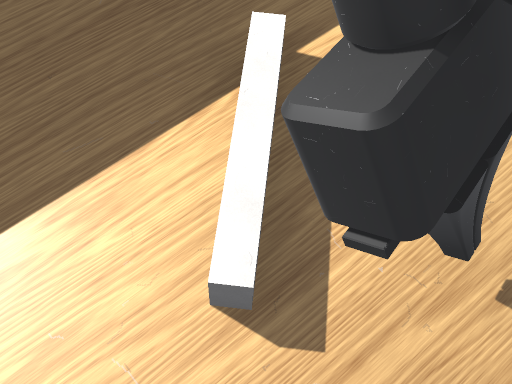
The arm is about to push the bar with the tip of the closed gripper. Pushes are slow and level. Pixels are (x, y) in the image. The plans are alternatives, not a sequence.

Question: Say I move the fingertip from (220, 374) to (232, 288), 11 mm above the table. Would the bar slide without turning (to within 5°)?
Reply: Yes.

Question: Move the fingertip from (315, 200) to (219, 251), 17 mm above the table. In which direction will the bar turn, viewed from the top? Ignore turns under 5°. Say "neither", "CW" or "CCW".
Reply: CW

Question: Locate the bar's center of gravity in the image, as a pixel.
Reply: (252, 144)

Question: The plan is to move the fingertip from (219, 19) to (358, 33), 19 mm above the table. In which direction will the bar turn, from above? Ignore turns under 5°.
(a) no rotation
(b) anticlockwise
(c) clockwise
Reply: c

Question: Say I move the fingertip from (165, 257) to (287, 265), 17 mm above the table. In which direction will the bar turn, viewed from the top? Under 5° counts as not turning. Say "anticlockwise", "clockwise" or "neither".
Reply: anticlockwise

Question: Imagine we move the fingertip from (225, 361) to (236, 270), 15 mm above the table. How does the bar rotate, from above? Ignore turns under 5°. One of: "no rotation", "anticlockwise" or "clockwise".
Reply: no rotation
